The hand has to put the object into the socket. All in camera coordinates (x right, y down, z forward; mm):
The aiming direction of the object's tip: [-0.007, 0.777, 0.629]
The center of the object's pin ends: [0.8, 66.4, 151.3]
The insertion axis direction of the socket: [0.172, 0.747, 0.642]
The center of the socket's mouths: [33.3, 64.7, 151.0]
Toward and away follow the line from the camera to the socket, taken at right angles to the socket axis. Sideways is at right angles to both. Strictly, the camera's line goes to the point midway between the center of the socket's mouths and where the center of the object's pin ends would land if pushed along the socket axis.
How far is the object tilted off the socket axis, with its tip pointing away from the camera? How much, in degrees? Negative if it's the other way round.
-0.4
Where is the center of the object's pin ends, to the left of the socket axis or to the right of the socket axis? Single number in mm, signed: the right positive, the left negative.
-32
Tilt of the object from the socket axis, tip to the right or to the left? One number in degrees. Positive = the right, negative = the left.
-10.4
